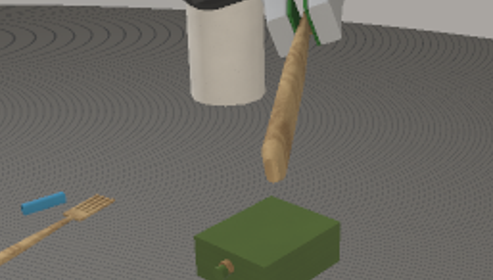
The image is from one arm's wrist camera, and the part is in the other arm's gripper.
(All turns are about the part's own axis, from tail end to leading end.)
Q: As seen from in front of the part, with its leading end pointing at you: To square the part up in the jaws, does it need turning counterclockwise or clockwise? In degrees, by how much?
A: 11° counterclockwise

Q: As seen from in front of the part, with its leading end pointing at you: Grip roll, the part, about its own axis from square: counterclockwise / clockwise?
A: clockwise
